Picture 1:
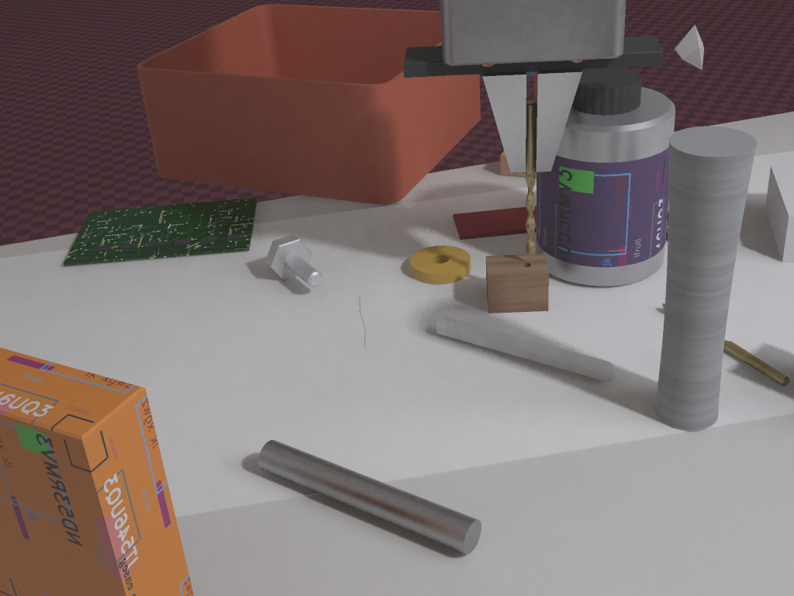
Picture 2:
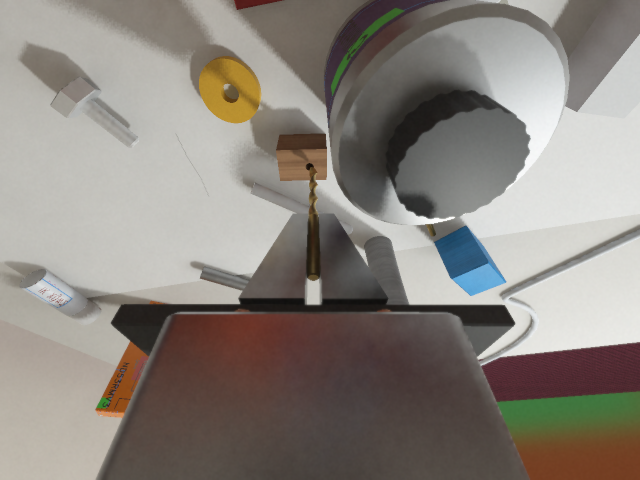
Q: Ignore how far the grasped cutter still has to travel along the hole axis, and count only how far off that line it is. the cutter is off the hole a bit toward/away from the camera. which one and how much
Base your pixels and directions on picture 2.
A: toward, 1.3 mm

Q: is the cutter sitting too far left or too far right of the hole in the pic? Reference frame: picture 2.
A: too far right

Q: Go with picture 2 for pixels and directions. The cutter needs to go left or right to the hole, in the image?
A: Left
